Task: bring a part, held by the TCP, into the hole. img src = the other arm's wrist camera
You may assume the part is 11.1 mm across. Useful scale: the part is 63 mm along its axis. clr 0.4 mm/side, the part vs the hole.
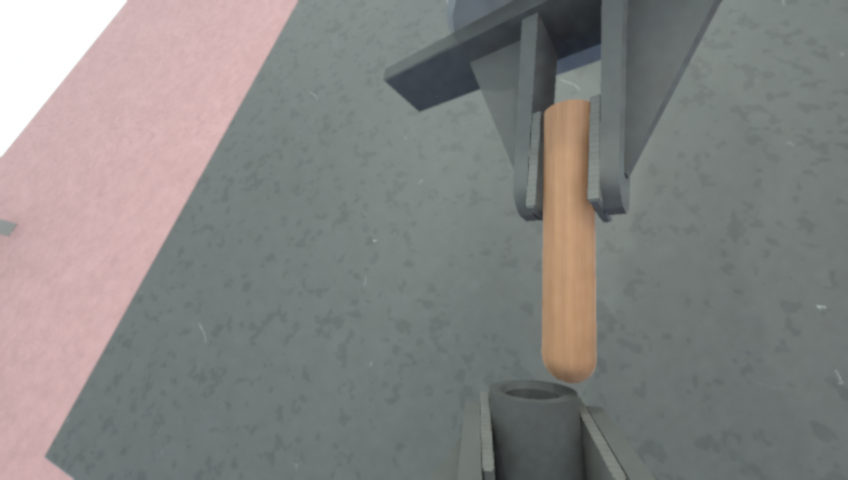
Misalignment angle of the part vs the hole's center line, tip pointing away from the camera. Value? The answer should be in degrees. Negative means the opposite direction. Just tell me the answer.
2

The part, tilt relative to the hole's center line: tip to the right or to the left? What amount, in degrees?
left, 5°

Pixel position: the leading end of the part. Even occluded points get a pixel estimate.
x=568, y=381

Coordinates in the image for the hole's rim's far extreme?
x=532, y=383

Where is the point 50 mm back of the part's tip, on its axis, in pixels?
x=568, y=162

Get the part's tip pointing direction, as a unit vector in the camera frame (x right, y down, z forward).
[-0.06, 0.99, -0.13]

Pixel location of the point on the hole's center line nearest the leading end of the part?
x=530, y=378

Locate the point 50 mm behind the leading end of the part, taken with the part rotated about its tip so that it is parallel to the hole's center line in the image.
x=548, y=166
